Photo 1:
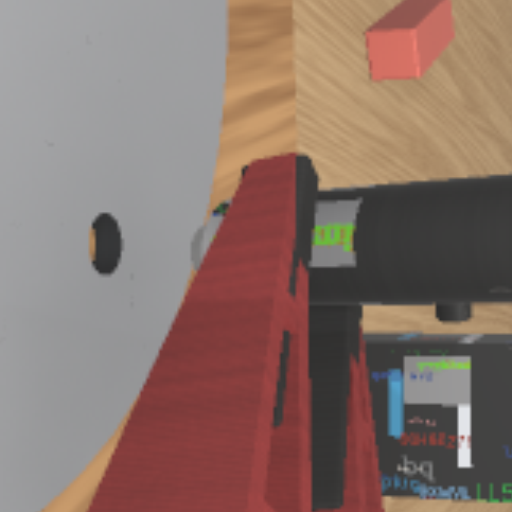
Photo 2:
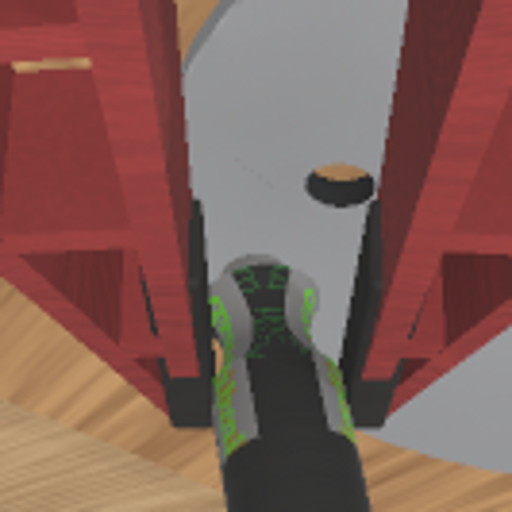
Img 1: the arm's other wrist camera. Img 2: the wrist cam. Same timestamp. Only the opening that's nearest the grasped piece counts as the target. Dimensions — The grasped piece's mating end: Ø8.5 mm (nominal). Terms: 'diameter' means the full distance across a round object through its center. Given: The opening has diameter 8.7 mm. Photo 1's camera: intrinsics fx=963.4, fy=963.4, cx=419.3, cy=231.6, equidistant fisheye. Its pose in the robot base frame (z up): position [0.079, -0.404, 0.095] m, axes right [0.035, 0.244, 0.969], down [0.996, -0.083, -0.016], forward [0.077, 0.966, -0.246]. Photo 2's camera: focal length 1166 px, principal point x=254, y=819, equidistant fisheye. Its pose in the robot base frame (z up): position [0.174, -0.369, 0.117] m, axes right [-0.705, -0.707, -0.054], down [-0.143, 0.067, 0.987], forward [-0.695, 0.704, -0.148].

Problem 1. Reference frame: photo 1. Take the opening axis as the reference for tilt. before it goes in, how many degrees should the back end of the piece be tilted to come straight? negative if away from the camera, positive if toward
-13°
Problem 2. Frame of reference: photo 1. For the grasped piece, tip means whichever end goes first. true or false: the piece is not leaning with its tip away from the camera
false
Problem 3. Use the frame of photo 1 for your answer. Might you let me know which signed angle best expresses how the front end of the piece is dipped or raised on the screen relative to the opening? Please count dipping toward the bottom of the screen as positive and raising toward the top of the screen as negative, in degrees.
+2°
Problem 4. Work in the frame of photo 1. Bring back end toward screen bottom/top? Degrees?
Toward screen bottom, 2°
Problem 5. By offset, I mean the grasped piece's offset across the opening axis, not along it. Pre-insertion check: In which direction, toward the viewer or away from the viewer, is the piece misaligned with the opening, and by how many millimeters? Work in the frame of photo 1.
Away from the viewer, 12.1 mm
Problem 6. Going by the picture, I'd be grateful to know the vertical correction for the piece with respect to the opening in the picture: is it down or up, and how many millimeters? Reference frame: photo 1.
Up, 1.3 mm
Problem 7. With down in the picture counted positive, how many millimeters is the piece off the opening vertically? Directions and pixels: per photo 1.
1.3 mm
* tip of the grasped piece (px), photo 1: x=208, y=252
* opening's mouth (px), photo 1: x=105, y=244
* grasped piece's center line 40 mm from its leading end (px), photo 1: x=459, y=241
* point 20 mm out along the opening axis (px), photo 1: x=234, y=242
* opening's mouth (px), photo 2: x=340, y=186
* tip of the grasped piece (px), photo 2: x=253, y=275
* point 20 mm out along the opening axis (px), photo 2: x=336, y=315
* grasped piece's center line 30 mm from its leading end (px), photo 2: x=291, y=471
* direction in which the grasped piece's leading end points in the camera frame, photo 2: [-0.14, -0.95, 0.27]
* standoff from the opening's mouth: 10.1 mm
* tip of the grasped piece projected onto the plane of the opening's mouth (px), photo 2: x=257, y=213
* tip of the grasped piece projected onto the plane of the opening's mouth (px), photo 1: x=149, y=253
